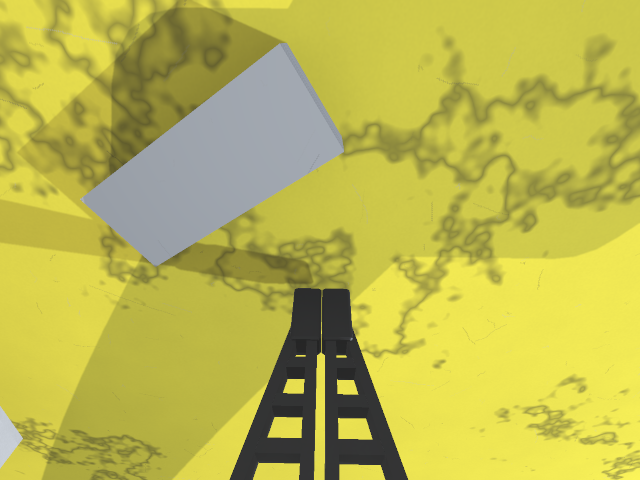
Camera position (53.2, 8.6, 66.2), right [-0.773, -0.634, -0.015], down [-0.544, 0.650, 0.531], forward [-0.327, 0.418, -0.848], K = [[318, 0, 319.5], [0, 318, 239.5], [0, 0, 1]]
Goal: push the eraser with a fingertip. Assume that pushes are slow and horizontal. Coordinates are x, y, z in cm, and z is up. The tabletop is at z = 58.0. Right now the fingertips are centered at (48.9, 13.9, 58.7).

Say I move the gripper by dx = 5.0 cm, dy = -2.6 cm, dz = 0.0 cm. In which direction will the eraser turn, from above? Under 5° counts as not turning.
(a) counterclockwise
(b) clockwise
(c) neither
a

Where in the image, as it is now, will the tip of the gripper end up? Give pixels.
(225, 126)
